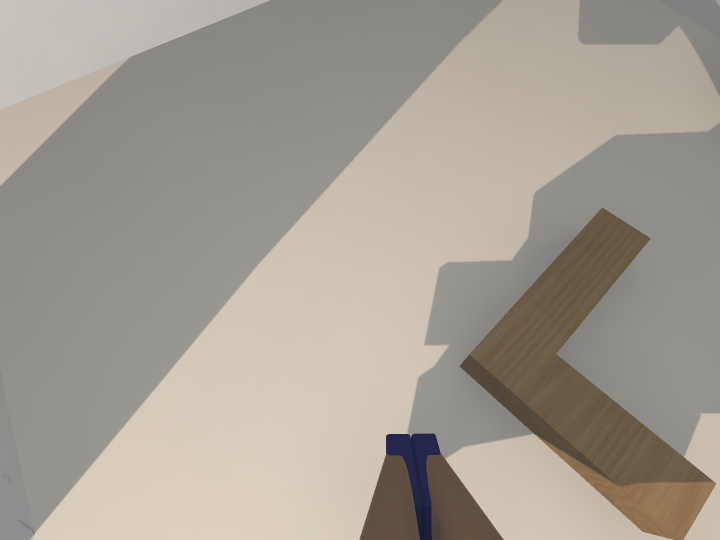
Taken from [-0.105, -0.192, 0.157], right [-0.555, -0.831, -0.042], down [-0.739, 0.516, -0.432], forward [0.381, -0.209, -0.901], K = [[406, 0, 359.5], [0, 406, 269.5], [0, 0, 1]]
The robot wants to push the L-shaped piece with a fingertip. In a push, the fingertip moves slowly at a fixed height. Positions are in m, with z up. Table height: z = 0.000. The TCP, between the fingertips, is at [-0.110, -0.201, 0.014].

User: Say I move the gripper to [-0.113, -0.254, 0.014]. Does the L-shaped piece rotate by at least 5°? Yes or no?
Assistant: No

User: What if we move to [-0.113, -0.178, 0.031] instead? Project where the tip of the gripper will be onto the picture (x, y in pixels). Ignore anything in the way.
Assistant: [352, 526]

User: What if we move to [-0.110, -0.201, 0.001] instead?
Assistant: [408, 461]

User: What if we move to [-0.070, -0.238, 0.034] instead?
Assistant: [431, 280]

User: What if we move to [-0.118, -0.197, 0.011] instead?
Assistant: [415, 495]
